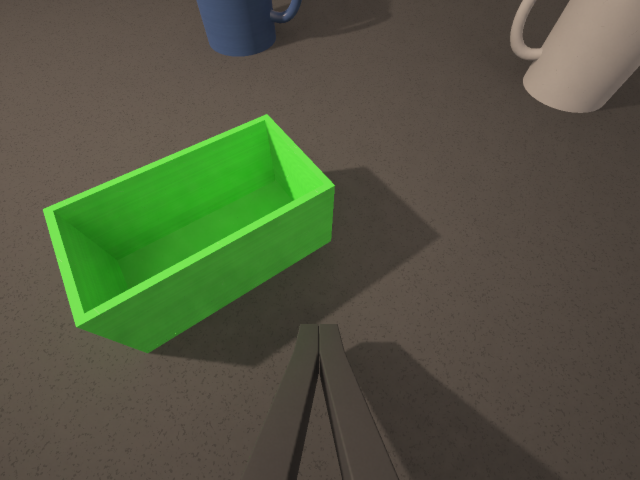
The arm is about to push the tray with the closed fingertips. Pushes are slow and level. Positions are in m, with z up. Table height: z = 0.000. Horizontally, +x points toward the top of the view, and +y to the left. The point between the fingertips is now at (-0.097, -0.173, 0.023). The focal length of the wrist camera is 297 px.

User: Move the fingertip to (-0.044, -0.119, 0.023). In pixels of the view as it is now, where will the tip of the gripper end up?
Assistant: (230, 245)

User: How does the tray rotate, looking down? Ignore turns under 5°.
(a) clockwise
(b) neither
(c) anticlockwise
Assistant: b
